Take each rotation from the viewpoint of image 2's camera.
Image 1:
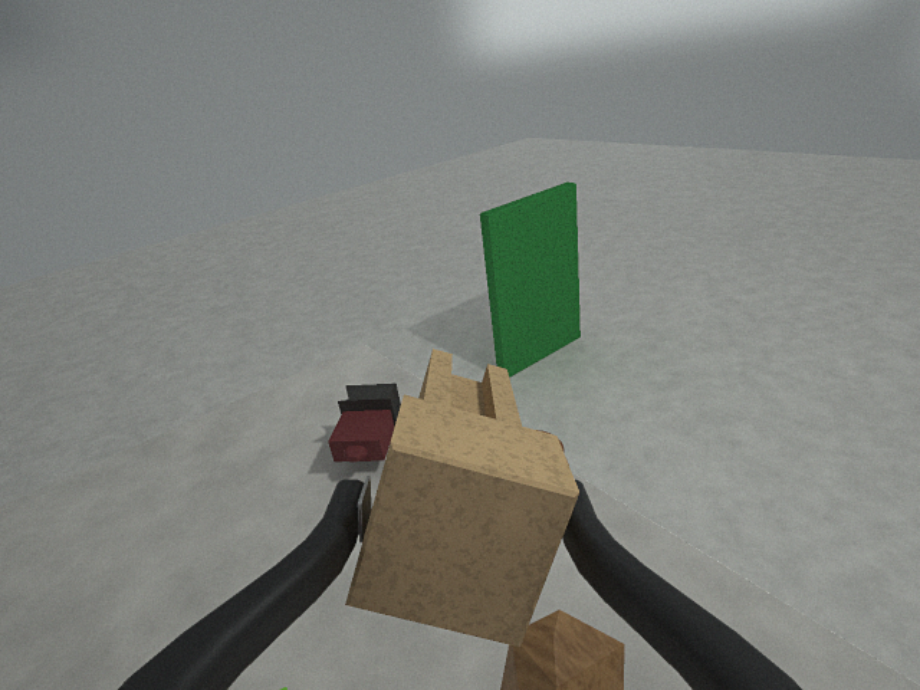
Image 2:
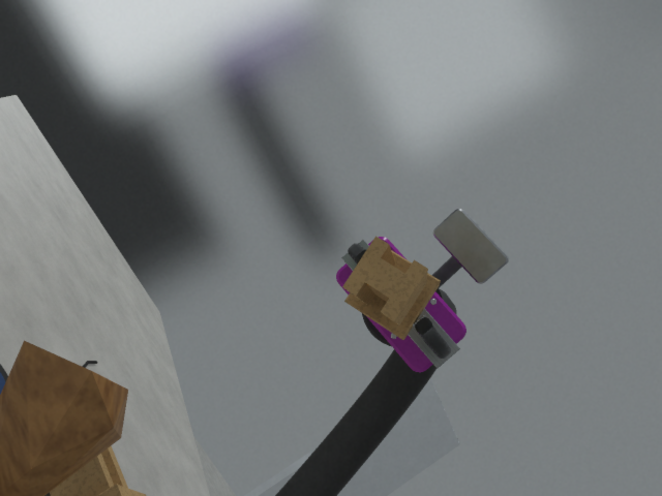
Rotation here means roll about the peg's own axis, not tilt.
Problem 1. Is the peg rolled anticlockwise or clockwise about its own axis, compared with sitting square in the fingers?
Anticlockwise
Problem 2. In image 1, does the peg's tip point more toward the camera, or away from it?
Away
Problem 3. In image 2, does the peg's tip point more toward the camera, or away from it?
Toward
